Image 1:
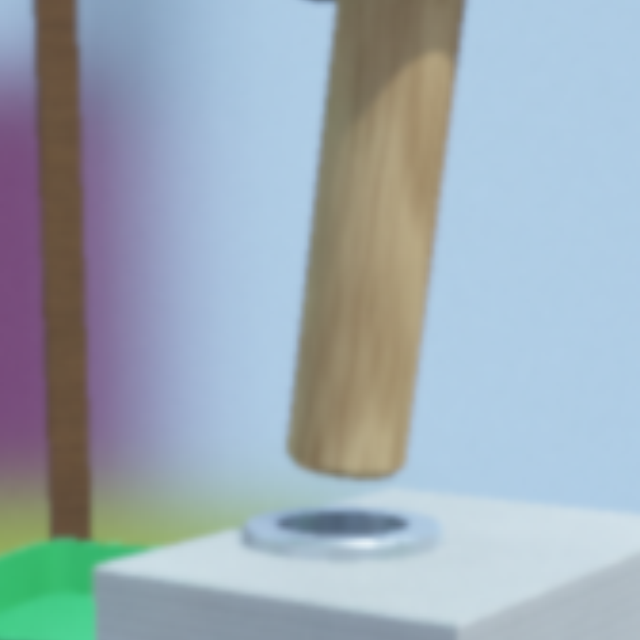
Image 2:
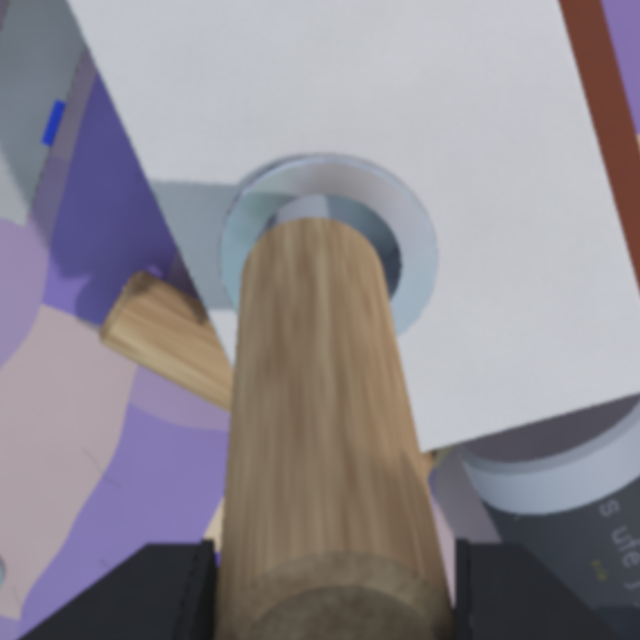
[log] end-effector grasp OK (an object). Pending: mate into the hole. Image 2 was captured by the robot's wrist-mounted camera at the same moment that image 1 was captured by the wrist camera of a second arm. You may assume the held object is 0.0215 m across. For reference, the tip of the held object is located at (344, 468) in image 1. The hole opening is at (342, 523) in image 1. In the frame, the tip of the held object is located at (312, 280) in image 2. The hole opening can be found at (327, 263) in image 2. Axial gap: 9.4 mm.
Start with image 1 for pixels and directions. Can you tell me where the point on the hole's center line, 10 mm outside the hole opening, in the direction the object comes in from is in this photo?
(342, 467)

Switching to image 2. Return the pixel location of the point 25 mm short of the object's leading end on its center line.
(316, 348)

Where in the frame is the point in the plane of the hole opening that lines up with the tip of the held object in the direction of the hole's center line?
(317, 255)

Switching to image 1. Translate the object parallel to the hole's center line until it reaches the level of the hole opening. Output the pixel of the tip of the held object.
(344, 520)

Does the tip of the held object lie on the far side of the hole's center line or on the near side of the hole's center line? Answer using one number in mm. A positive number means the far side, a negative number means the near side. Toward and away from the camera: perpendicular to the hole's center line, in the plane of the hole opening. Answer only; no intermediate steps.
2.2

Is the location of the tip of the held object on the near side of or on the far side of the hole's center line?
Far side

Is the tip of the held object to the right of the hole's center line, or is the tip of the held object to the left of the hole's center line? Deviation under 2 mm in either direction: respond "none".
none

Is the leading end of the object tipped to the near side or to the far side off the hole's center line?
Far side

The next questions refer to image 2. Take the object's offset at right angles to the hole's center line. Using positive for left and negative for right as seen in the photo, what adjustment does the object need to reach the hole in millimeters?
-1.9 mm
